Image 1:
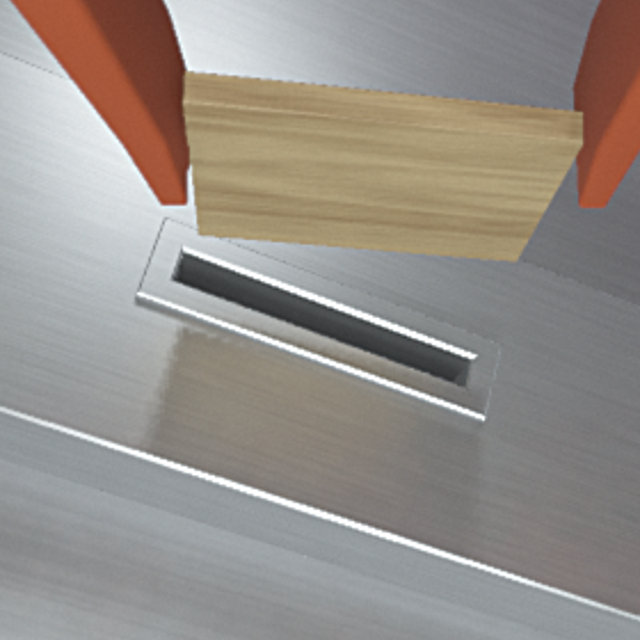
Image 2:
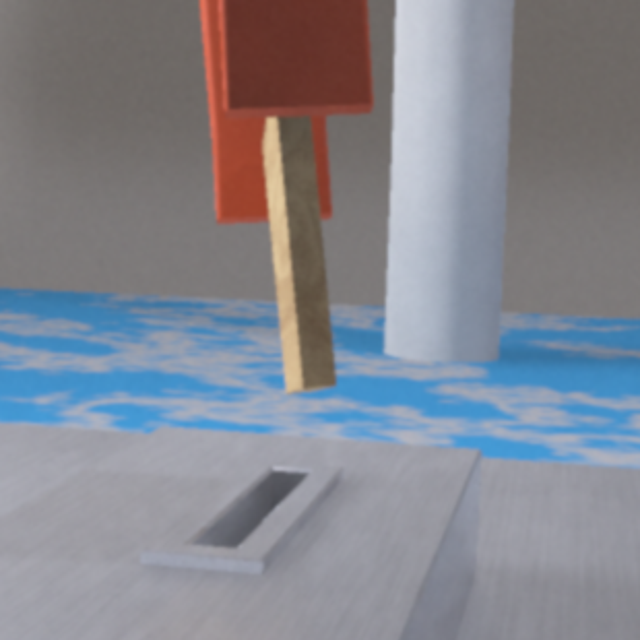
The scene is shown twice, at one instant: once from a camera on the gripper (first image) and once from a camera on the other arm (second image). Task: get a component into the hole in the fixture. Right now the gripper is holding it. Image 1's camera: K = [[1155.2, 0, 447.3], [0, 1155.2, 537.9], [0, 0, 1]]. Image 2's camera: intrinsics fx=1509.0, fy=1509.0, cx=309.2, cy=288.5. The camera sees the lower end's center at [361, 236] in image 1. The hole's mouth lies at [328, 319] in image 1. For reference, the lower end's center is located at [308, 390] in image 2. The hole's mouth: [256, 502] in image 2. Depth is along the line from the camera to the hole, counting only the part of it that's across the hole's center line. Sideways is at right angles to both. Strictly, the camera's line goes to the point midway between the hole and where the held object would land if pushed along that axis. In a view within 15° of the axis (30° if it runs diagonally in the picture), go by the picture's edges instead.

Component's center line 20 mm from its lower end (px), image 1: [372, 185]
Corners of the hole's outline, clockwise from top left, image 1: [184, 249], [473, 357], [466, 386], [173, 279]
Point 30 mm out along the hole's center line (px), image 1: [369, 238]
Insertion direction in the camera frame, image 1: [-0.32, 0.27, 0.91]
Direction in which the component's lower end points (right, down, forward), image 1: [-0.16, 0.16, 0.97]
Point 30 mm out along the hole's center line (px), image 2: [263, 312]
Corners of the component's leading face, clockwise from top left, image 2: [286, 394], [303, 389], [337, 386], [313, 391]
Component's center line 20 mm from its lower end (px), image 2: [296, 263]
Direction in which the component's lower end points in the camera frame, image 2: [0.10, 0.99, -0.08]
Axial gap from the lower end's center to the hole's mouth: 18.2 mm
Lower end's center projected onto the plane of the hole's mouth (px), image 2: [304, 505]
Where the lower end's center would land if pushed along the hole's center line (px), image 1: [337, 285]
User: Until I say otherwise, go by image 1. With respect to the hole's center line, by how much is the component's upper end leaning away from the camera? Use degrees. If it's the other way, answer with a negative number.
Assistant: -10
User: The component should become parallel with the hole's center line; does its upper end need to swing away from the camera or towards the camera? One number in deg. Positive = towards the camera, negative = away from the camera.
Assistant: -10
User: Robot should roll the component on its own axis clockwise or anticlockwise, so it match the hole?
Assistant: clockwise
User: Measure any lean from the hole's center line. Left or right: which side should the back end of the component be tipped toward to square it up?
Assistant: Right
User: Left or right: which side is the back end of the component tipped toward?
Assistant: Left
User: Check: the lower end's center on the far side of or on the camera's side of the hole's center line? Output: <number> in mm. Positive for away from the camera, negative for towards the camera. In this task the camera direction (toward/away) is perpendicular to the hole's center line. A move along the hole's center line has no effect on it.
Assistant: 7.4
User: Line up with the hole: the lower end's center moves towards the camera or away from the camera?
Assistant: Towards
